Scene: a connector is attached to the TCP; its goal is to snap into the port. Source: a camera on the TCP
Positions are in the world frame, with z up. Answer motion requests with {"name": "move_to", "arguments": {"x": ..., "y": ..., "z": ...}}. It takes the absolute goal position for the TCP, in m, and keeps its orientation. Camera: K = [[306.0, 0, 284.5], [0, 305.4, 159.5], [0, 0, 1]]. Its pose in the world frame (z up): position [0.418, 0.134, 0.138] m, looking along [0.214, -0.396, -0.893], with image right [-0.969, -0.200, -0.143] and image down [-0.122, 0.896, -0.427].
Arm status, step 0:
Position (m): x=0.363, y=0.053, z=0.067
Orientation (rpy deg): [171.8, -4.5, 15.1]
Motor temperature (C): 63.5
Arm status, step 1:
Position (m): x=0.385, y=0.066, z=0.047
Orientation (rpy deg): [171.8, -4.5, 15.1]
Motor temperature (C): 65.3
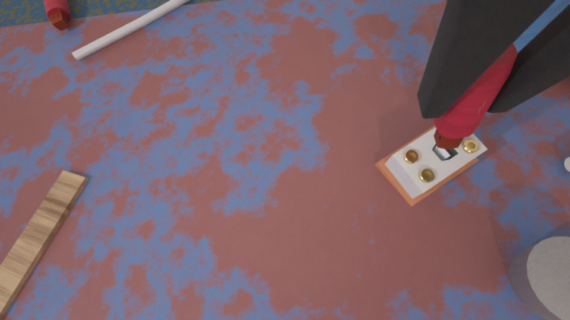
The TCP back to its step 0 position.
{"name": "move_to", "arguments": {"x": 0.363, "y": 0.053, "z": 0.067}}

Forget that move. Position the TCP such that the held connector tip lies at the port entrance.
{"name": "move_to", "arguments": {"x": 0.383, "y": 0.066, "z": 0.039}}

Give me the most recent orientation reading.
[171.8, -4.5, 15.1]
